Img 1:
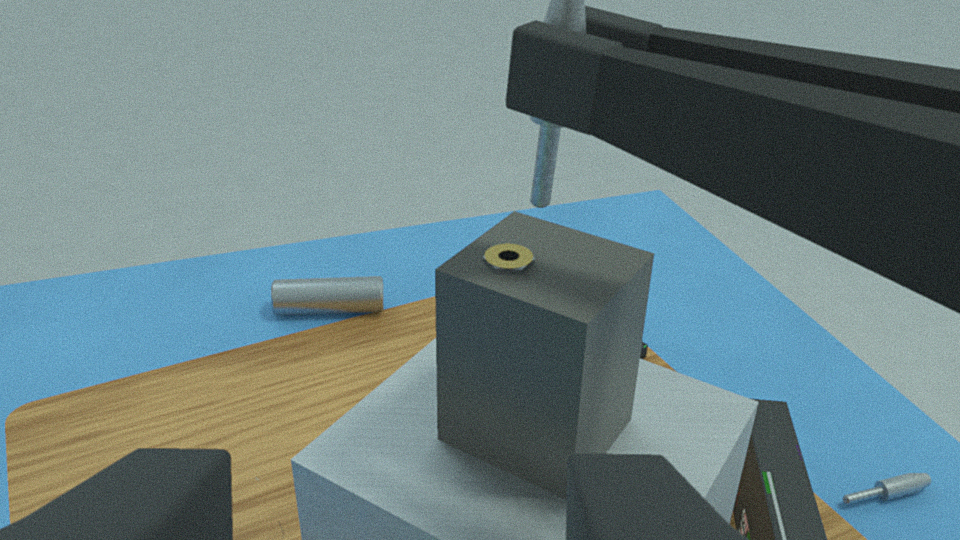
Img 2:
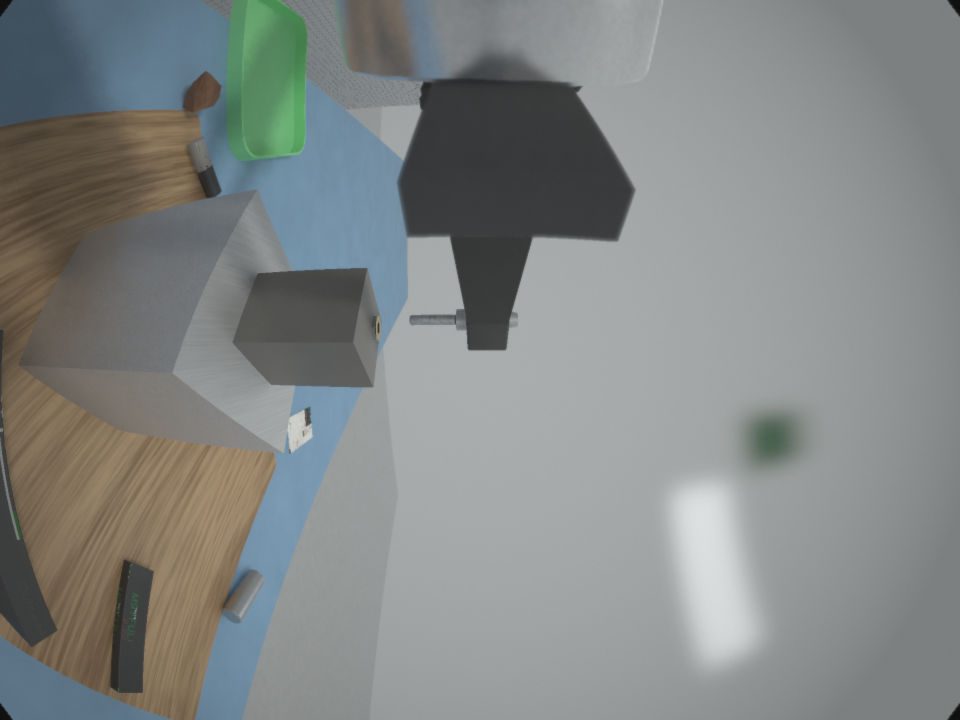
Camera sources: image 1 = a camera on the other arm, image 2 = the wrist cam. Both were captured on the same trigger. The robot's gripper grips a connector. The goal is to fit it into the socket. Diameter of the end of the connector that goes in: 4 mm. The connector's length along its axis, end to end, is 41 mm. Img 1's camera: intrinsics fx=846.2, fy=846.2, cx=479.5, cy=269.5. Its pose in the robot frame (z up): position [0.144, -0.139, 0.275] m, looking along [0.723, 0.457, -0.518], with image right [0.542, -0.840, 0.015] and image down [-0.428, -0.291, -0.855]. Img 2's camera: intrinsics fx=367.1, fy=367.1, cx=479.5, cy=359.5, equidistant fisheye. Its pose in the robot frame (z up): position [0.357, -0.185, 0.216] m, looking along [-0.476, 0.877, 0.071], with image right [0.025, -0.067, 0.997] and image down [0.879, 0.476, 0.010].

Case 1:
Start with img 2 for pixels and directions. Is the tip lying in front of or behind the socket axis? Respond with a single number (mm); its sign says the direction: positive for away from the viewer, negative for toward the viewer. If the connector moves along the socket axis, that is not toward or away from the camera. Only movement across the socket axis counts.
-5.5
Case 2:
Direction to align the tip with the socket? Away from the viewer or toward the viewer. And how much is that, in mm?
Away, 5.5 mm
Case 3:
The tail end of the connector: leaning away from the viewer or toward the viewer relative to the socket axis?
Toward
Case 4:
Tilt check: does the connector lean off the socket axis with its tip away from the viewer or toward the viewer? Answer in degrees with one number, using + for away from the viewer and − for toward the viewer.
4
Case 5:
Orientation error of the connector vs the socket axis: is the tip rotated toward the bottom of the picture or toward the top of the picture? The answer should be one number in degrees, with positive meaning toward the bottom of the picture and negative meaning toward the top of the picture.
1
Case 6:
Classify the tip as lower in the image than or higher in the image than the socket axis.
Higher
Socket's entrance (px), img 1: (508, 255)
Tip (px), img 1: (539, 204)
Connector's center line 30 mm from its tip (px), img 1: (560, 56)
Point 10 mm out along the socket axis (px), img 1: (510, 213)
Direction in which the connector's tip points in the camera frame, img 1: [-0.08, 0.84, 0.53]
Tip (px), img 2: (409, 320)
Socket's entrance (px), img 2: (378, 328)
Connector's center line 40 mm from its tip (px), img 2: (514, 319)
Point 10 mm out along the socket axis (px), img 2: (402, 328)
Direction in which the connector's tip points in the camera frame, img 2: [-1.00, 0.00, 0.00]
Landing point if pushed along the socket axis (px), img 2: (375, 320)
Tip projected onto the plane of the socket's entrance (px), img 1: (536, 263)
